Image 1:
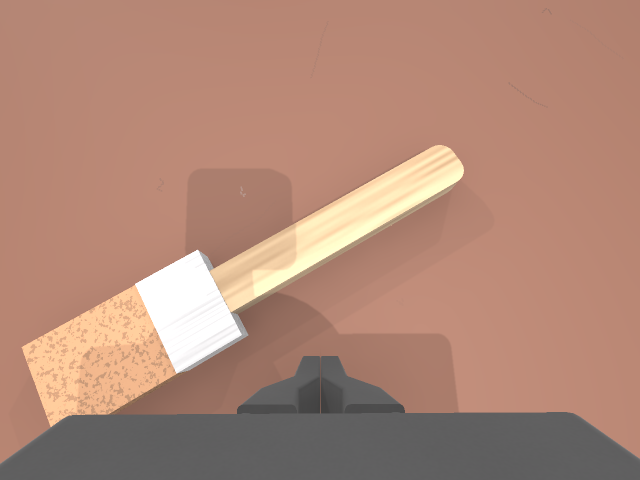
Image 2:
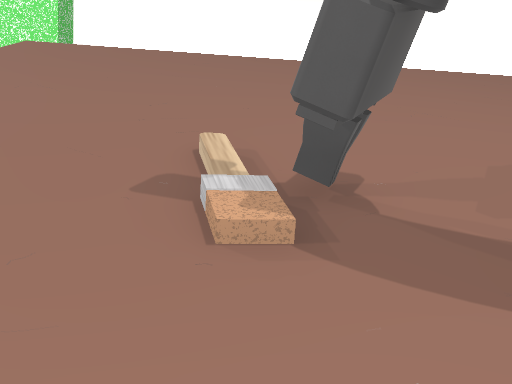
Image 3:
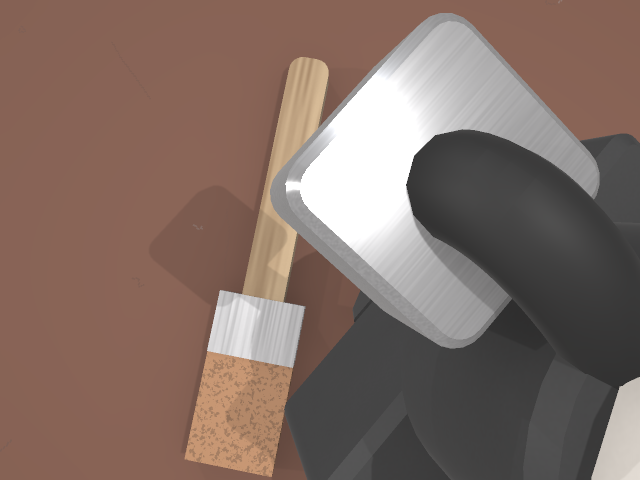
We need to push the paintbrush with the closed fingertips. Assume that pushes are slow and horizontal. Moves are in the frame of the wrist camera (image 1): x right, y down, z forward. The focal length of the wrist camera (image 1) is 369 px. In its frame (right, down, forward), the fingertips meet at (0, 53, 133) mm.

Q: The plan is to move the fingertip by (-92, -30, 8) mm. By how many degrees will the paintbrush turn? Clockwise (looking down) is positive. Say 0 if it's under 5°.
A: 26

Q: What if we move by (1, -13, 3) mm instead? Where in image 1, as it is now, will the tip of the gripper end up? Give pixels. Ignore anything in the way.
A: (323, 349)

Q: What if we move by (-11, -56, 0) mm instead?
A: (290, 233)
